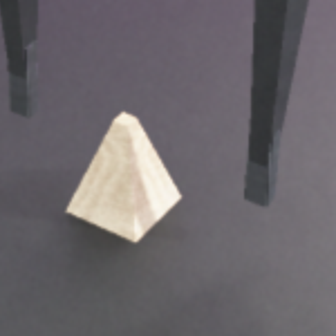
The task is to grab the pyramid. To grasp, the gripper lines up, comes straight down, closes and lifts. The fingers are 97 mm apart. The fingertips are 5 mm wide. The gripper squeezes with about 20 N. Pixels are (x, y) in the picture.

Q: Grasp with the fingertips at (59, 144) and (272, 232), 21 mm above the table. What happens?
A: It's held firmly, and lifts cleanly.
